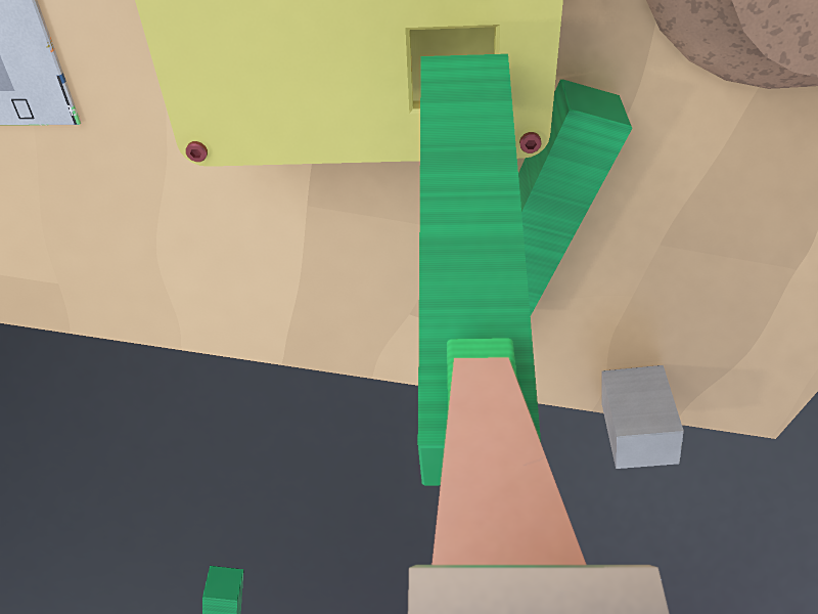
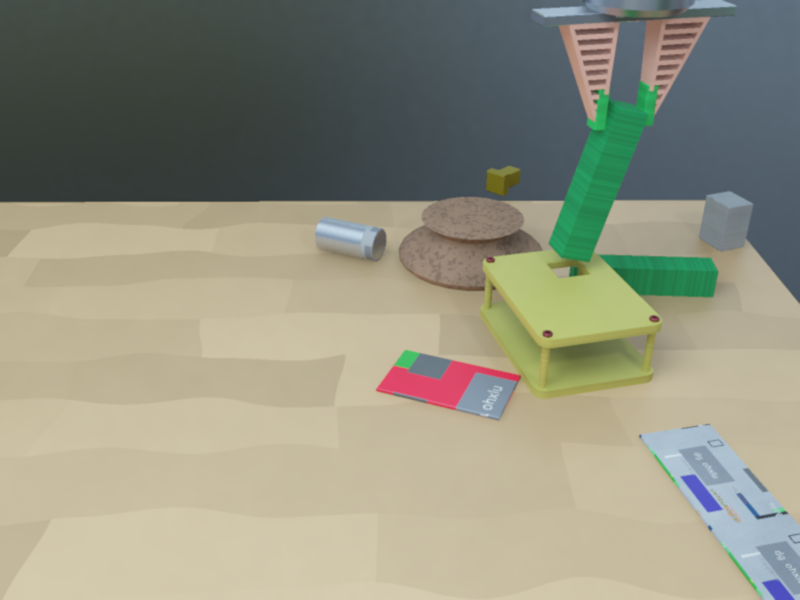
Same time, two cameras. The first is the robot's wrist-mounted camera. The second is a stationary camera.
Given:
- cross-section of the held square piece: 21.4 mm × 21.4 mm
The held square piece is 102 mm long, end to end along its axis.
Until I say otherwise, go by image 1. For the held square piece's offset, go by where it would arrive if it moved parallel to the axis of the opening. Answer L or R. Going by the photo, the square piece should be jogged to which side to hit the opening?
L

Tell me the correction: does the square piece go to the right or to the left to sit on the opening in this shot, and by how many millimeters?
To the left, 2.6 millimeters

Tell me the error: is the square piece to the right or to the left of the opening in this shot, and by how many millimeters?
To the right, 2.6 millimeters

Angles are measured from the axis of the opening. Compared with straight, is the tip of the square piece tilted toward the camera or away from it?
The tip is tilted 16° toward the camera.

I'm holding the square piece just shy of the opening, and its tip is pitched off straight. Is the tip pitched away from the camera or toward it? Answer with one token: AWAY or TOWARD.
TOWARD
